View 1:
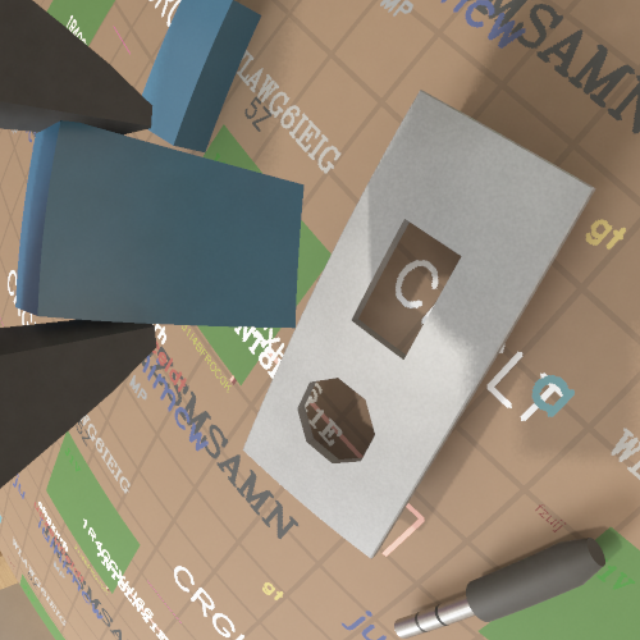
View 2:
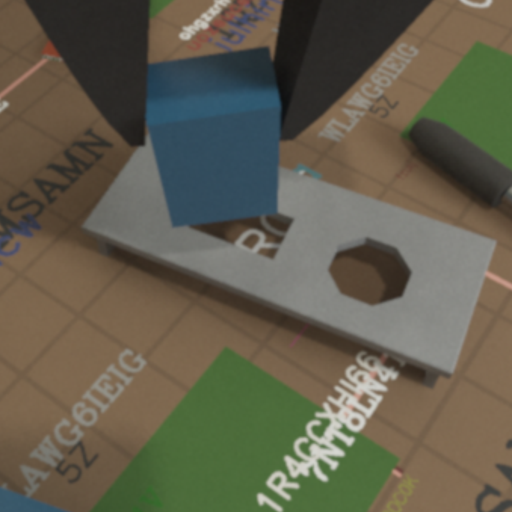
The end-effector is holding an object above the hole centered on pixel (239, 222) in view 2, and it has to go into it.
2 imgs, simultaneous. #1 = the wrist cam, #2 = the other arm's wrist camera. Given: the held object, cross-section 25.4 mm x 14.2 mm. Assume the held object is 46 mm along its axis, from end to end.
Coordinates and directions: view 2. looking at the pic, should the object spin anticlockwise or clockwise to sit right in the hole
clockwise
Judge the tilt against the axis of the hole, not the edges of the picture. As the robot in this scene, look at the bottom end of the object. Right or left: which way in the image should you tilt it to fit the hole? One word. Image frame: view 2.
left
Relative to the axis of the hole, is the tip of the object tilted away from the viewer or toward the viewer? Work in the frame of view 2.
Away
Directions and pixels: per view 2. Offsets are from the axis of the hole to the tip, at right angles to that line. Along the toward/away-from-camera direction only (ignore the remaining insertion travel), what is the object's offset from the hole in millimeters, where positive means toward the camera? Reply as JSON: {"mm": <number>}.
{"mm": 14}
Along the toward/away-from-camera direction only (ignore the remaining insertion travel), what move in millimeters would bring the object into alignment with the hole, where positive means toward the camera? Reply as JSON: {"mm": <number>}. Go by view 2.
{"mm": -14}
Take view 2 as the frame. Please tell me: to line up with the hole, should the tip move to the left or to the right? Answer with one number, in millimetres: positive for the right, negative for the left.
5
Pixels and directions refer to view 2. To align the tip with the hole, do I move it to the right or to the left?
Right
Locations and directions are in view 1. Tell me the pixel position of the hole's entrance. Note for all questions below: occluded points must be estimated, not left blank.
(403, 289)
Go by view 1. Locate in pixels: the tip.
(274, 255)
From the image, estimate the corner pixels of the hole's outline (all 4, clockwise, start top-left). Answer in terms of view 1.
(404, 218), (461, 256), (403, 360), (351, 320)
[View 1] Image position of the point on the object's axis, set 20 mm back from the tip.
(182, 242)
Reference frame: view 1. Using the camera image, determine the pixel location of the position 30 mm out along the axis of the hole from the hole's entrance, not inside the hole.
(327, 299)
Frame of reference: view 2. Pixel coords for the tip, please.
(221, 194)
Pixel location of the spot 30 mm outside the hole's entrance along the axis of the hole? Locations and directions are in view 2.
(244, 149)
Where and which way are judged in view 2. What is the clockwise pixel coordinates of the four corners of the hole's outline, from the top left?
(207, 187), (294, 218), (273, 259), (184, 225)
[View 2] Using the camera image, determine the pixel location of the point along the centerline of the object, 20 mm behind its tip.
(216, 153)
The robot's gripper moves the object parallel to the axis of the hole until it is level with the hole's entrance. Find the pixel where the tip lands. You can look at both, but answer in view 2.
(218, 261)
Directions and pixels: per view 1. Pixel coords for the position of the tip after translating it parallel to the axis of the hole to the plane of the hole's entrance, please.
(352, 255)
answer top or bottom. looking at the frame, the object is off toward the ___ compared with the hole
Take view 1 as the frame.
top
